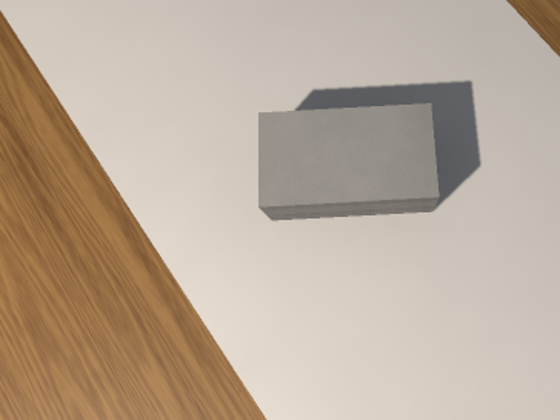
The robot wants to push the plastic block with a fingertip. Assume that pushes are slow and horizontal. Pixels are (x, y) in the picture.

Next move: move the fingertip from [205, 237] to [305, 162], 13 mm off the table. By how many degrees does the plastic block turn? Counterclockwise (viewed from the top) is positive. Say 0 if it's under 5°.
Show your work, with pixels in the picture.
In the picture, it goes mostly right.
The center of mass is at [348, 163].
The push's line passes above the center of mass.
Pushing right, above the center of mass, turns it clockwise.
Answer: -13
